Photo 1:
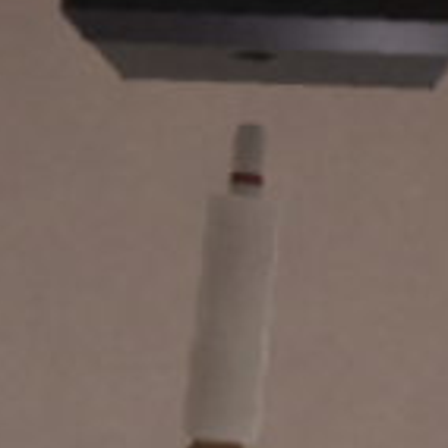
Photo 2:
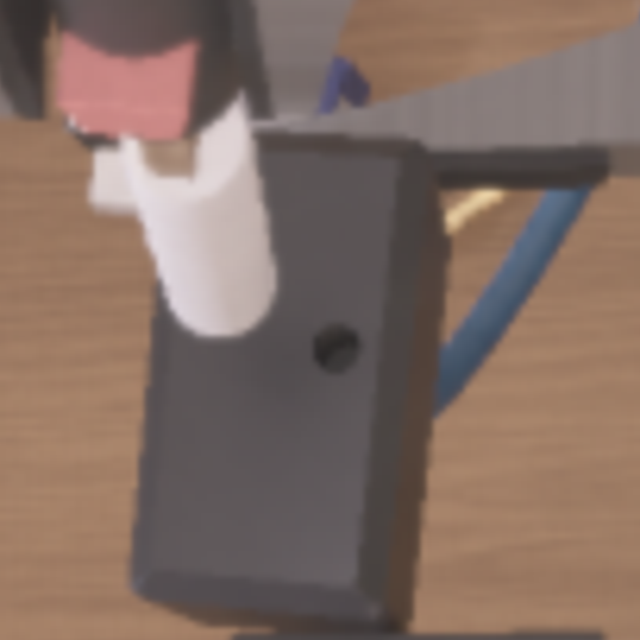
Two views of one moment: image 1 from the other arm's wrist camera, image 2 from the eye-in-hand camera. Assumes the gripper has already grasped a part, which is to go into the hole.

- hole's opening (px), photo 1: (254, 56)
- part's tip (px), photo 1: (252, 126)
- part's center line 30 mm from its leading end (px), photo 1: (222, 395)
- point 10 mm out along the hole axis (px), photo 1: (253, 155)
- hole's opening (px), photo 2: (336, 348)
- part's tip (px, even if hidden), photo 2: (229, 316)
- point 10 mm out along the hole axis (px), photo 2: (320, 319)
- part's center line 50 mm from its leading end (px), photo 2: (154, 24)
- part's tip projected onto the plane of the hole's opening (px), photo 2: (242, 333)
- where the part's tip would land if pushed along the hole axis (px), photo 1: (252, 72)
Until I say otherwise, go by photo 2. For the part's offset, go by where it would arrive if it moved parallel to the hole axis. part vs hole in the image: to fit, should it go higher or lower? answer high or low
low
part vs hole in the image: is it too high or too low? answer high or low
high
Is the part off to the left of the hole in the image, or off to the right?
It's off to the left.
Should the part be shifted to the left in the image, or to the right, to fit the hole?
It should be shifted to the right.
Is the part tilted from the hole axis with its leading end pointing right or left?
left
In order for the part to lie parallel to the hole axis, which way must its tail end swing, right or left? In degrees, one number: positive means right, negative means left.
-6
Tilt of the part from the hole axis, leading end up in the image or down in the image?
down
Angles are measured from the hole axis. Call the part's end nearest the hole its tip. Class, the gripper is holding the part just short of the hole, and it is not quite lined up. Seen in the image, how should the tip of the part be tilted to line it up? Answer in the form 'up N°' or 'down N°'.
up 5°
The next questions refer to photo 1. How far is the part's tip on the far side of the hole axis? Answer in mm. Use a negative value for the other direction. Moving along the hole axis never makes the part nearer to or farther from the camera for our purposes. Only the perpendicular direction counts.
8.2
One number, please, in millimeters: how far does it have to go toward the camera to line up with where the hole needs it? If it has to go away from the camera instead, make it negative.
+8.2 mm
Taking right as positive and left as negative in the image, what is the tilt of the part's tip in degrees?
5°
